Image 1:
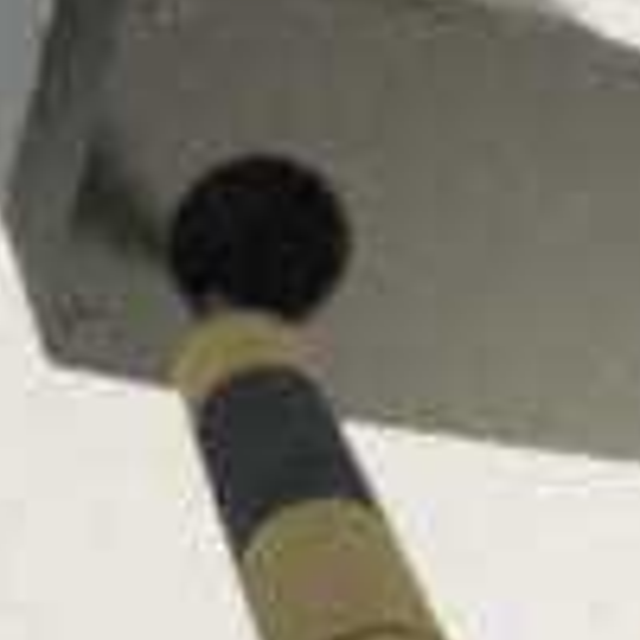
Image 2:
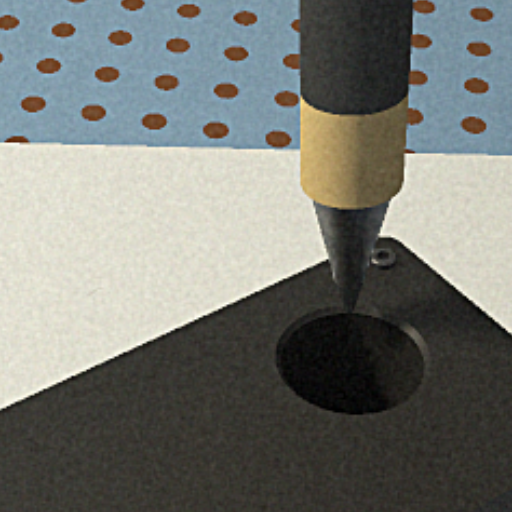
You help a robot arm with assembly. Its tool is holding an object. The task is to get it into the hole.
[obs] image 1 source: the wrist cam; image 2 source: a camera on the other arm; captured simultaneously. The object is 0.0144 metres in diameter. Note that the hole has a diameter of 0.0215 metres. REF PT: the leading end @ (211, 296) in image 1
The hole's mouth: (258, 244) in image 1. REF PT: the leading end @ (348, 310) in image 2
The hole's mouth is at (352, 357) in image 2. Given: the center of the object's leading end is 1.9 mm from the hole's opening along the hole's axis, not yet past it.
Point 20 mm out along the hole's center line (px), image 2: (363, 256)
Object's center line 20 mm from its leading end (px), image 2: (351, 200)
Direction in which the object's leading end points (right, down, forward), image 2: [0.10, 0.74, 0.67]
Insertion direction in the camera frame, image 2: [0.05, 0.68, 0.73]
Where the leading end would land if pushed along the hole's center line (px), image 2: (347, 319)
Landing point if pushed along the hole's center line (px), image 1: (208, 292)
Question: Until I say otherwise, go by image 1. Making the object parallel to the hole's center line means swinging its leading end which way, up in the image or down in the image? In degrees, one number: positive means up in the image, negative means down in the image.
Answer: -5
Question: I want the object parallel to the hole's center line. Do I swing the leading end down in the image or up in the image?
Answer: Down
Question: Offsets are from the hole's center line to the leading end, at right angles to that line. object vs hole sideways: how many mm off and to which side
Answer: 6.0 mm, left
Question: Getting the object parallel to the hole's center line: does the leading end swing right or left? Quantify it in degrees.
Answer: 2° left
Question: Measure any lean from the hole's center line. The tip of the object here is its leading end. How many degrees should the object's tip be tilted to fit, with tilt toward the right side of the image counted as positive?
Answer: -2°
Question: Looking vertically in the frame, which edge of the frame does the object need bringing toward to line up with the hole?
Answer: The top edge
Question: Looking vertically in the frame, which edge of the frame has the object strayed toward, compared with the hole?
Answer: The bottom edge
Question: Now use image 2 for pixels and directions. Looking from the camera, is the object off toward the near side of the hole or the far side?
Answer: Far side
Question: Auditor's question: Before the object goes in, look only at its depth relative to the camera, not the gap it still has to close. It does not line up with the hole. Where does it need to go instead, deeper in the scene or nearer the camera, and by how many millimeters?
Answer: Nearer the camera, 8.2 mm
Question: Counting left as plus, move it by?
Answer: -1.4 mm
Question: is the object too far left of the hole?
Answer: yes
